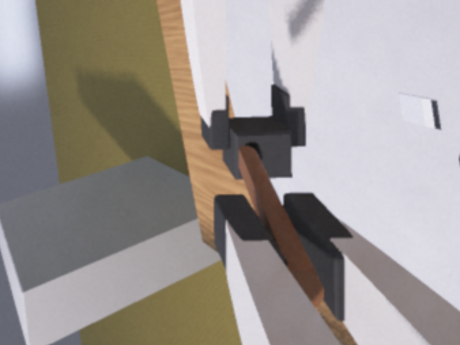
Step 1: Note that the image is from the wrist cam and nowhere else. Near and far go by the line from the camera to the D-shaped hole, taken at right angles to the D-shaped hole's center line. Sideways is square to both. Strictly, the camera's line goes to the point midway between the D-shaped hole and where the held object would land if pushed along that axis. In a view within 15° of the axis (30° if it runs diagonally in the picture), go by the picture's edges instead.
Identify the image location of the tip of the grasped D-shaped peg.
[246, 158]
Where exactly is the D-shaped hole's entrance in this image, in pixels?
[251, 153]
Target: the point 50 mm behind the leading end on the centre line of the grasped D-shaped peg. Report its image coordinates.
[290, 263]
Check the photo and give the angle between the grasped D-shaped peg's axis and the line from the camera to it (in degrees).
28.1°
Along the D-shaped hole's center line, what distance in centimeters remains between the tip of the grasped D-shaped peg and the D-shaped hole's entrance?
2.26 cm
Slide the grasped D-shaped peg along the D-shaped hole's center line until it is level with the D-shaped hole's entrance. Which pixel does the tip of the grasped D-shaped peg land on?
[224, 130]
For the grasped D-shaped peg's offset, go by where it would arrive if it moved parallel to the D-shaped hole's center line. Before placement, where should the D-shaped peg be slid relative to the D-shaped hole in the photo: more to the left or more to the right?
It should be slid more to the right.
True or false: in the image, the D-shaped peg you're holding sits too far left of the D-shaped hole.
True
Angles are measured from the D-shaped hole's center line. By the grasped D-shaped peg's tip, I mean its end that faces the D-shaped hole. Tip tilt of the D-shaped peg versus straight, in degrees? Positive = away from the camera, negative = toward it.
+7.3°
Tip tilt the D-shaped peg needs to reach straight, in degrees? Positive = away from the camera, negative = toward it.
-7.3°
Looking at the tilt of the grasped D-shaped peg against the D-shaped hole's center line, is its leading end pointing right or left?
Right
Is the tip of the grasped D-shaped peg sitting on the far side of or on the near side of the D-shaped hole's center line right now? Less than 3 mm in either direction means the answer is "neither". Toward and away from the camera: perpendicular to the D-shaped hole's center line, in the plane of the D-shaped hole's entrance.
Near side
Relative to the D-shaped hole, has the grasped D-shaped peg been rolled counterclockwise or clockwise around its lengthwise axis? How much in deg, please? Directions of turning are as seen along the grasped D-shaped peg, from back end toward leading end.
Clockwise, 0.8°
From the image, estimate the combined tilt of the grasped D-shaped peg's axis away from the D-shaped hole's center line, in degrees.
10.9°
